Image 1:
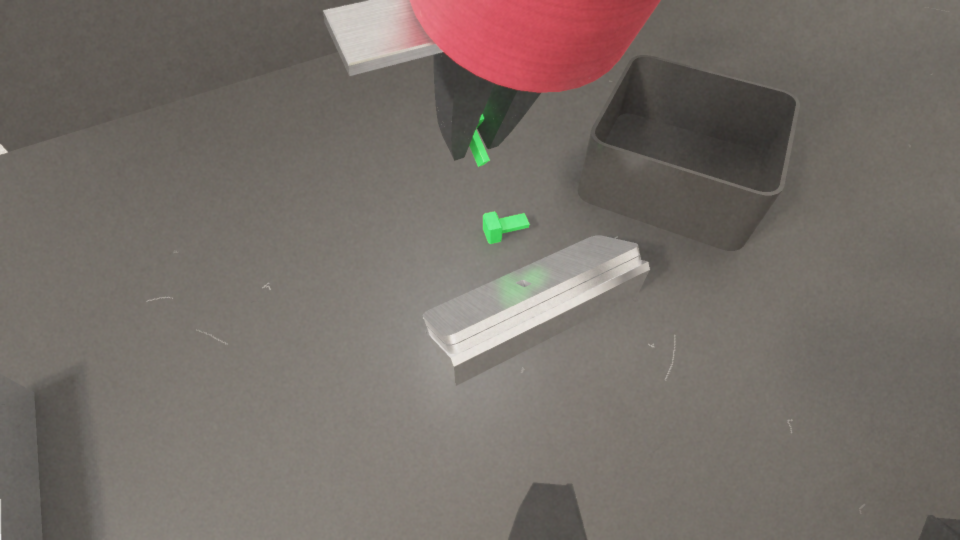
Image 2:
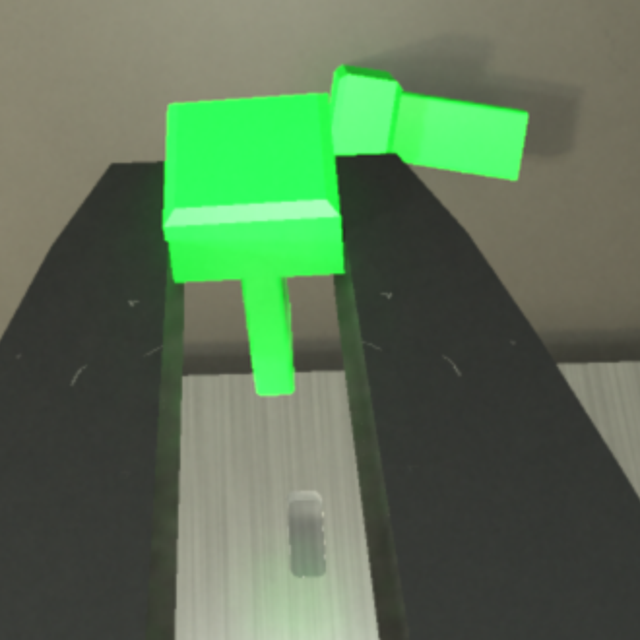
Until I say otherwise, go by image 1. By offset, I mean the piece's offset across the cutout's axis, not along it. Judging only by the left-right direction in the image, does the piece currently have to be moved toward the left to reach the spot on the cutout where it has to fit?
No

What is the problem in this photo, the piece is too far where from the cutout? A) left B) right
A

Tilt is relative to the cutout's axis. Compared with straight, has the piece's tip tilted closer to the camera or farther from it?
Closer to the camera.

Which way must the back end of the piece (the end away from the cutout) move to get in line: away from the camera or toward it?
Toward it

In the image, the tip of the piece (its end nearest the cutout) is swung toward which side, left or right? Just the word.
right
